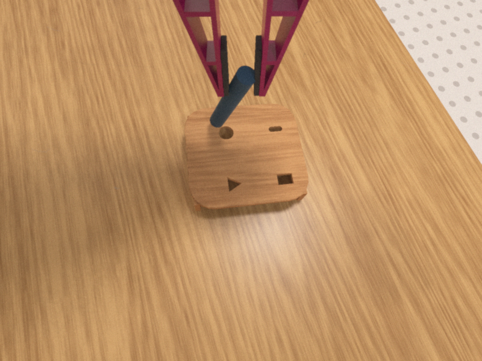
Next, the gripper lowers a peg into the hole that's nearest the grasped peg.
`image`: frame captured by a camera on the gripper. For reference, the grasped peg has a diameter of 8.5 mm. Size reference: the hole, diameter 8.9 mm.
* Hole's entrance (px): [226, 132]
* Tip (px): [216, 120]
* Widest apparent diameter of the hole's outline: 15 px
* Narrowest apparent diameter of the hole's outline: 13 px
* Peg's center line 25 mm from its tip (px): [228, 103]
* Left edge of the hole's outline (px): [218, 132]
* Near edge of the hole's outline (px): [225, 139]
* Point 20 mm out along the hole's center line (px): [227, 113]
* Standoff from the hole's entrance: 6.4 mm
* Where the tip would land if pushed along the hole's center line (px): [216, 126]
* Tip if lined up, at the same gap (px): [226, 127]

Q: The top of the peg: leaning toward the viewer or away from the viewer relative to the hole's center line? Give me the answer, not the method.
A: Toward

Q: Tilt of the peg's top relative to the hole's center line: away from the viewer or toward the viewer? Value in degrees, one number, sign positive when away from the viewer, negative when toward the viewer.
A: -11.6

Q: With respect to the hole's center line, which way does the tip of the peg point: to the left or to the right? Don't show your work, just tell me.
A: Left

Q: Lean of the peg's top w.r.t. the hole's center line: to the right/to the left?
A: Right

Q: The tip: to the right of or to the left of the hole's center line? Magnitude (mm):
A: 5.6 mm left

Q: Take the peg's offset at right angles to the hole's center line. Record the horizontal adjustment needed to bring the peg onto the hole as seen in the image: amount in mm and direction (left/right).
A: 5.6 mm right

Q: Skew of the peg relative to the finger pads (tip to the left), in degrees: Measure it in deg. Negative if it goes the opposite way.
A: 17.4

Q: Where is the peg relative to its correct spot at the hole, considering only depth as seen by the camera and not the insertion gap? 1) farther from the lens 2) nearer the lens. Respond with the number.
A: 1

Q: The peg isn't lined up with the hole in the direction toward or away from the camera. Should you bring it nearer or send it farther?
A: Nearer
